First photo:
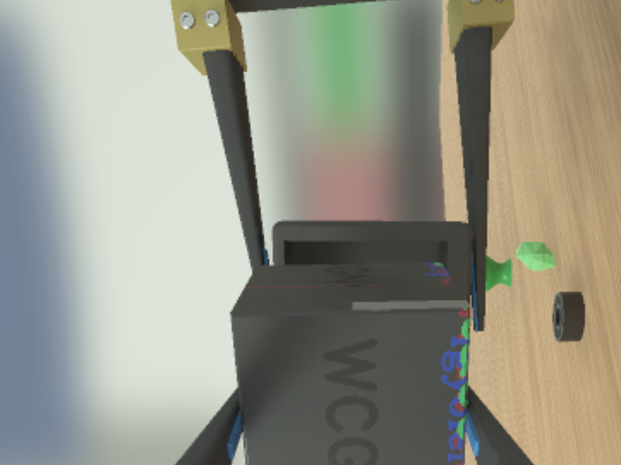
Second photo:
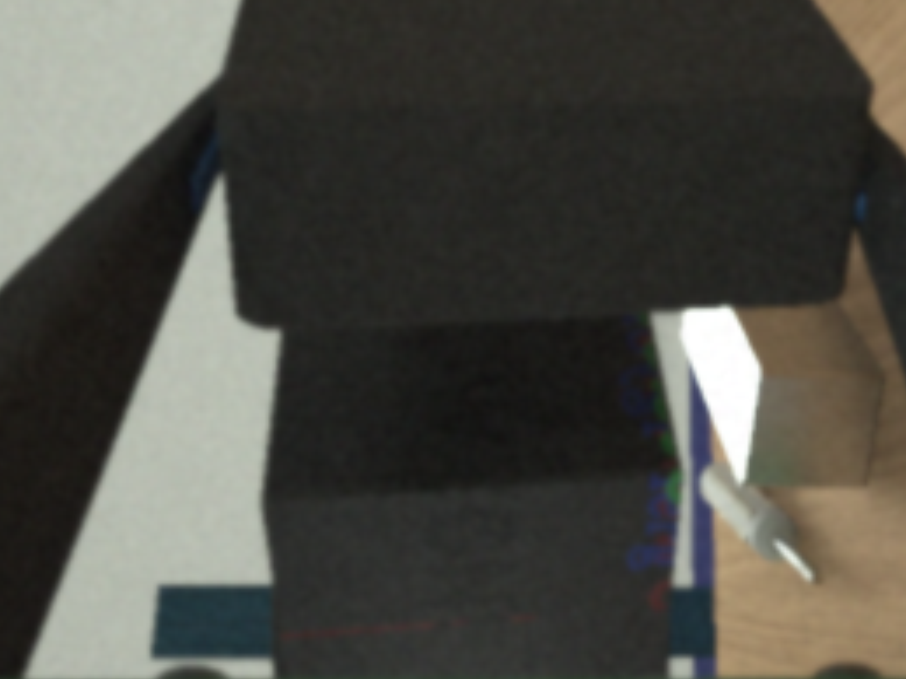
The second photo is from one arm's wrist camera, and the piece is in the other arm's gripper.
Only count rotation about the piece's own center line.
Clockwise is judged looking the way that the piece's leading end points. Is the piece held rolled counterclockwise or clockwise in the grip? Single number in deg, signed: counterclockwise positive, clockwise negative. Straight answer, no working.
1
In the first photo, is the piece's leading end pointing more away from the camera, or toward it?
away
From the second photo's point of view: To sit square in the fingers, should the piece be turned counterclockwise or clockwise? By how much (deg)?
counterclockwise, 1 degree
